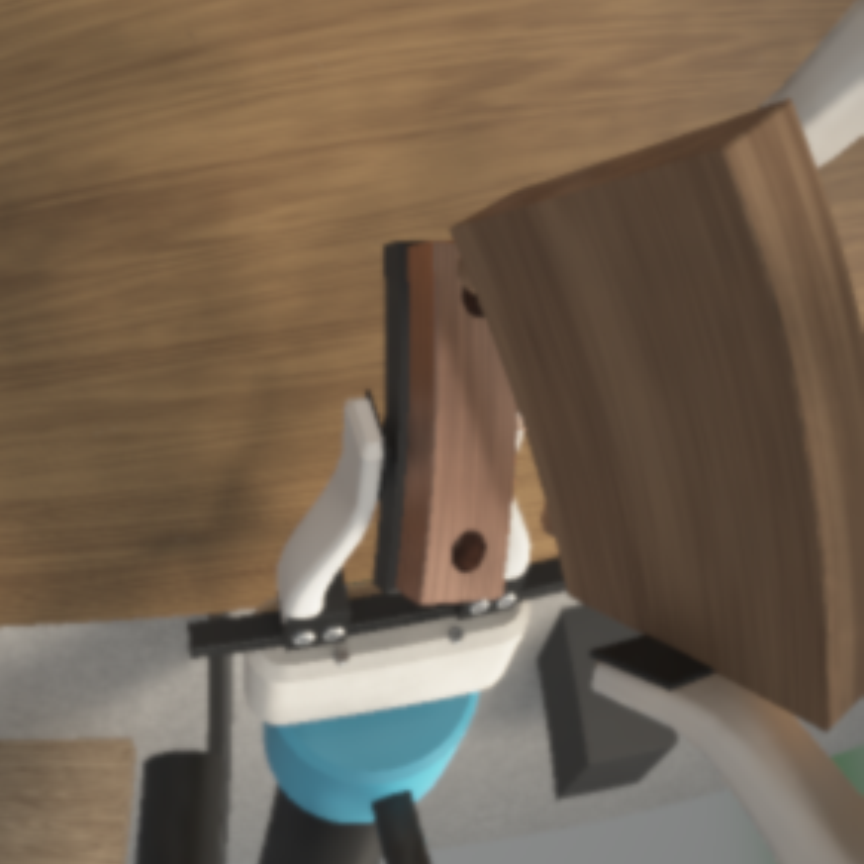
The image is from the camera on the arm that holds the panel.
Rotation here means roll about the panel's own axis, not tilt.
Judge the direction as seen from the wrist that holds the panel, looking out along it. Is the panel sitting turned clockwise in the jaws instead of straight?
No

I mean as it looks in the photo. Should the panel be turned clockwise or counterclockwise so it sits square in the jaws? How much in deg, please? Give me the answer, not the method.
Clockwise, 25°

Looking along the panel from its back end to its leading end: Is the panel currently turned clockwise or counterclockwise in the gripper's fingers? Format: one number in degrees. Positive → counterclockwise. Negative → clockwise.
25

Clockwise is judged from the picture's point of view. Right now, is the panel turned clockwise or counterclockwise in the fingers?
Counterclockwise
